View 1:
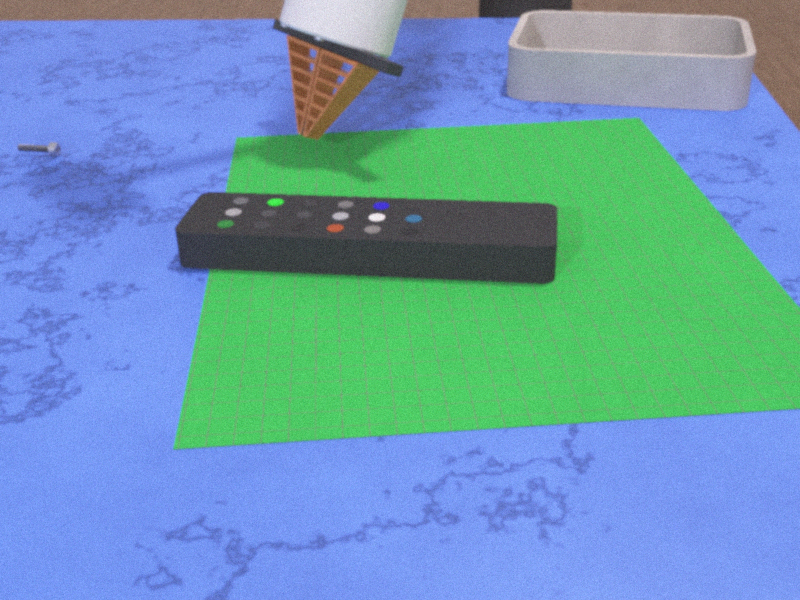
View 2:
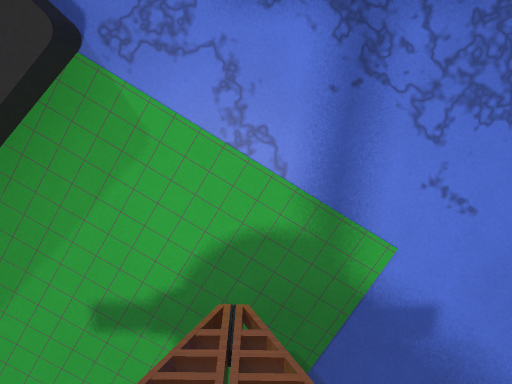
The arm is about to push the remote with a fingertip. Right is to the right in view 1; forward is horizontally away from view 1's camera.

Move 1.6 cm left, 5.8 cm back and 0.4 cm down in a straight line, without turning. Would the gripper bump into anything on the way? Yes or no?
No
